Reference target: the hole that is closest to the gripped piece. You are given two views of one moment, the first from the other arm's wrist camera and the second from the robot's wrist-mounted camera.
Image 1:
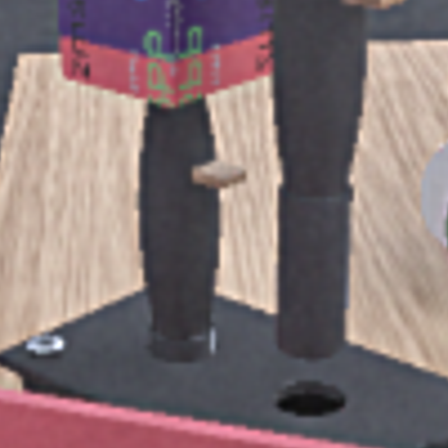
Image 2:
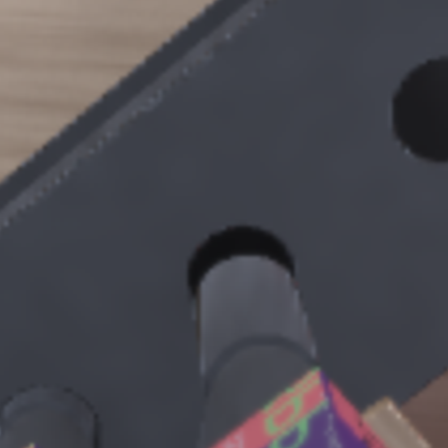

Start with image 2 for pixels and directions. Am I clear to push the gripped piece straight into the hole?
Yes. It's lined up and straight, so guide it straight in.
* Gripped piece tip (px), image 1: (311, 344)
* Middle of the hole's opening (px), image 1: (309, 398)
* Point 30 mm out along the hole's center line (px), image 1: (314, 193)
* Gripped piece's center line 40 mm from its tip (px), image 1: (319, 51)
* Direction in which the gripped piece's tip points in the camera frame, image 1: [0.03, 0.88, 0.48]
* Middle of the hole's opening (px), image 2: (241, 279)
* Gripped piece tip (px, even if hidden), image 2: (247, 305)
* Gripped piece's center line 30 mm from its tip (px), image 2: (270, 424)
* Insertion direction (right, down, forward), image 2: [0.01, -0.36, 0.93]
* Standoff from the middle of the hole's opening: 8.3 mm
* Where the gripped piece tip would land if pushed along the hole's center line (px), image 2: (241, 278)
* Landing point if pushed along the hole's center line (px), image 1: (309, 398)
